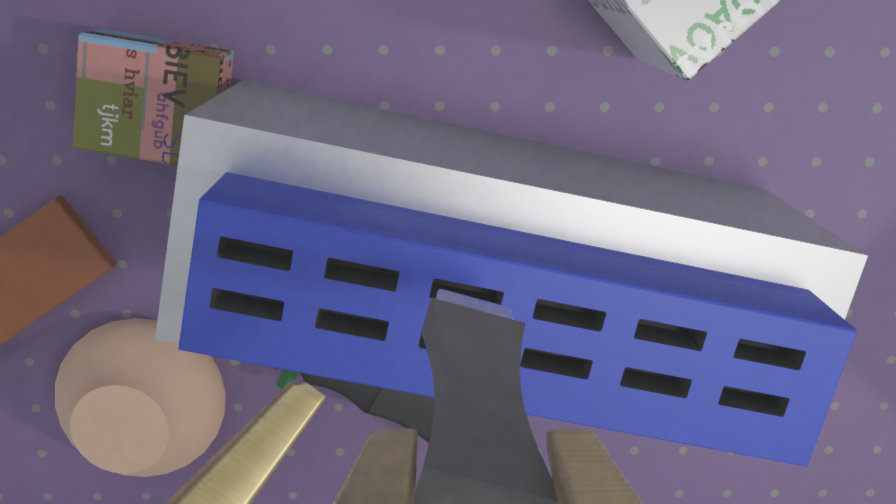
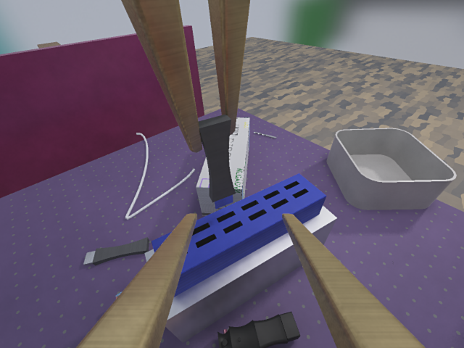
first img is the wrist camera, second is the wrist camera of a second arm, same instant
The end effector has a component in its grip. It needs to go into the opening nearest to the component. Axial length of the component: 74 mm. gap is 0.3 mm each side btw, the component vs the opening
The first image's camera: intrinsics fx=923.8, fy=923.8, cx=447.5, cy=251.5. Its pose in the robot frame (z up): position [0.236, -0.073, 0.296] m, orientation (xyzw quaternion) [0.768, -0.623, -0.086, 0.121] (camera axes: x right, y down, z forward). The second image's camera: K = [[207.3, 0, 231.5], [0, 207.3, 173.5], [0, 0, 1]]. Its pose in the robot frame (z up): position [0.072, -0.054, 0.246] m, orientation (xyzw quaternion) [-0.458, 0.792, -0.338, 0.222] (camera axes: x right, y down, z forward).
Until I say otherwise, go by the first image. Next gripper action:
Roll the component 4° counterclockwise, as seen from its rear end. Shift the component 0.8 mm left and 2.4 mm farther from the camera. Then guide it straight in.
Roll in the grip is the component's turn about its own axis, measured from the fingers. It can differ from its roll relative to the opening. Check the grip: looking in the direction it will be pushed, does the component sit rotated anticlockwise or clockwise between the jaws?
It sits rotated clockwise between the jaws.
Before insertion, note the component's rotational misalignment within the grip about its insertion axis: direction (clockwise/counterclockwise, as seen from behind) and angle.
Clockwise, 16°
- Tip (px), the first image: [471, 306]
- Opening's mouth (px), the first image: [466, 295]
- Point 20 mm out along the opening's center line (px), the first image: [470, 328]
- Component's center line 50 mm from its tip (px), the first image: [479, 421]
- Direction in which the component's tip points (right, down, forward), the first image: [0.00, -0.30, 0.95]
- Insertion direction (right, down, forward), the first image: [-0.02, -0.29, 0.96]
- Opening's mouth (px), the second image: [226, 216]
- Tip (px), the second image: [223, 203]
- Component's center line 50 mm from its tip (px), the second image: [217, 155]
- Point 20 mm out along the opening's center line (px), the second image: [224, 201]
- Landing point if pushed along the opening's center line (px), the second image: [224, 214]
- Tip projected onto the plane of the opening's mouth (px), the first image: [469, 284]
